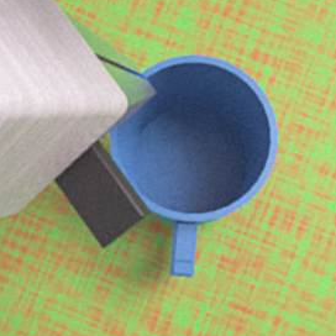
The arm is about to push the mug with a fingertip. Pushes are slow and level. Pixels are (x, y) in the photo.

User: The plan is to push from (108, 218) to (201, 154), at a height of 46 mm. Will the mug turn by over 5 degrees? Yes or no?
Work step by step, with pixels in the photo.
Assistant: In the photo, it goes mostly right.
The center of mass is at (190, 164).
The push's line passes through the center of mass.
Pushing right, through the center of mass, slides it with almost no turn.
Answer: No
